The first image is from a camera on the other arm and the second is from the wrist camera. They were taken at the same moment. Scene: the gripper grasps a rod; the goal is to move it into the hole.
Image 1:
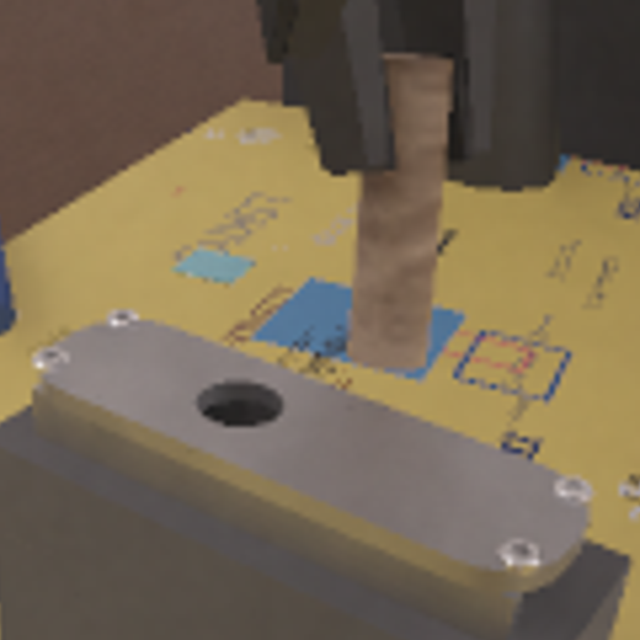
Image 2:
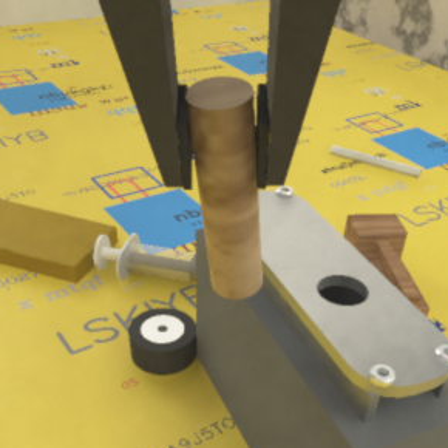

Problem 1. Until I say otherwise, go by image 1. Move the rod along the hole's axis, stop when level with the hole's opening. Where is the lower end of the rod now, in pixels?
(386, 364)
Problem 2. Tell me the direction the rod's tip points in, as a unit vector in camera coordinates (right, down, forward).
[-0.01, 0.92, 0.38]
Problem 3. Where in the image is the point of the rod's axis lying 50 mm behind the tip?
(407, 99)
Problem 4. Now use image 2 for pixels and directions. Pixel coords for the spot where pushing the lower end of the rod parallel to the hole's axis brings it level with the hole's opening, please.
(236, 285)
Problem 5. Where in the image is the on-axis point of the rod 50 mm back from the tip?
(222, 125)
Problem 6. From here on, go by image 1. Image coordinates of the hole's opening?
(240, 403)
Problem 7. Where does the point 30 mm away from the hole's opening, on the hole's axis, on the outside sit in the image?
(244, 252)
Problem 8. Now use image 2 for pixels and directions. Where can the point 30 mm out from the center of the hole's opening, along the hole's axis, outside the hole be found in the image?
(361, 200)
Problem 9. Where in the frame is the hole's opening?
(342, 289)
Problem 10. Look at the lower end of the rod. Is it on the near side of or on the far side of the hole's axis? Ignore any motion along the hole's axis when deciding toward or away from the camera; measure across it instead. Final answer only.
near side
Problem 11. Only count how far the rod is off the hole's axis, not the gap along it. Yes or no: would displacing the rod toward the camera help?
No
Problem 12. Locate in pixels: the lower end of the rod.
(237, 281)
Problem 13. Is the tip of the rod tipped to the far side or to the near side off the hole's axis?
far side
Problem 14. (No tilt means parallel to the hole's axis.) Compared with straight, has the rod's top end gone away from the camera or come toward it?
Toward
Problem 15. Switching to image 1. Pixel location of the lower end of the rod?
(386, 357)
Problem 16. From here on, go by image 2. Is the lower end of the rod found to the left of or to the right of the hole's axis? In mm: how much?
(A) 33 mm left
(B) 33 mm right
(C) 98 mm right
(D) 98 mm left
A
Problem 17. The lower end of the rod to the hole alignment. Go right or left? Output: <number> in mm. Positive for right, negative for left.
33
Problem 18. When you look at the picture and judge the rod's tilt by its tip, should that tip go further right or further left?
The tip should go further left.
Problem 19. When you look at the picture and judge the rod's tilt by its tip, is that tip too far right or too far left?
The tip is too far right.
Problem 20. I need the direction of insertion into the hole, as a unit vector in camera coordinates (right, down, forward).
[-0.06, 0.72, 0.69]
